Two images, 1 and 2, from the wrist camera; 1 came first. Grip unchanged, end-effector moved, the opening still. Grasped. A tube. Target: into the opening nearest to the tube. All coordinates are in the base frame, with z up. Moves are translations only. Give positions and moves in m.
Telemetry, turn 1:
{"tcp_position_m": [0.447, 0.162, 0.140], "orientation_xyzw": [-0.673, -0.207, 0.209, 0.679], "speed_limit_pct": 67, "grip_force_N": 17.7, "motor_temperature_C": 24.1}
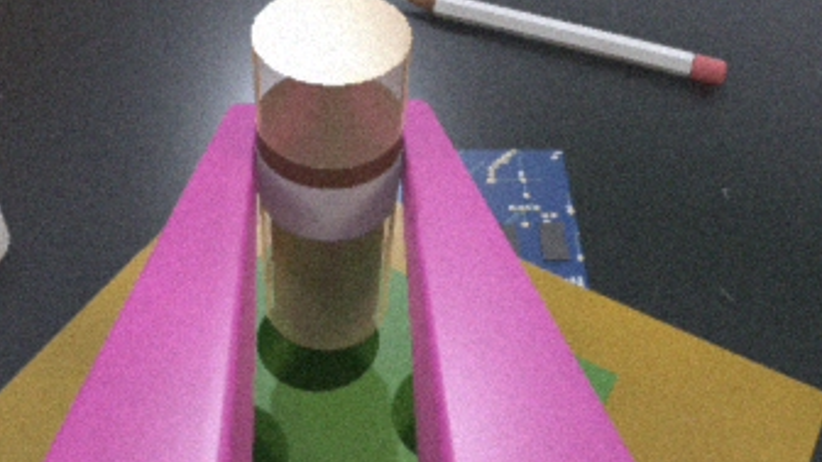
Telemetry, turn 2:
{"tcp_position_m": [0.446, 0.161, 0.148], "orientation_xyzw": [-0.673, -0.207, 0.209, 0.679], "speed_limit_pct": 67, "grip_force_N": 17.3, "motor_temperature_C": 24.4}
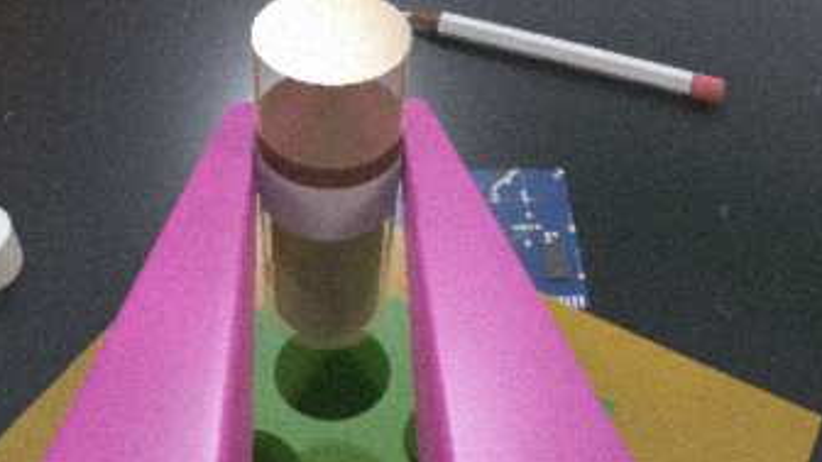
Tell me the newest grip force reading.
17.3 N
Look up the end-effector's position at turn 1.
[0.447, 0.162, 0.140]
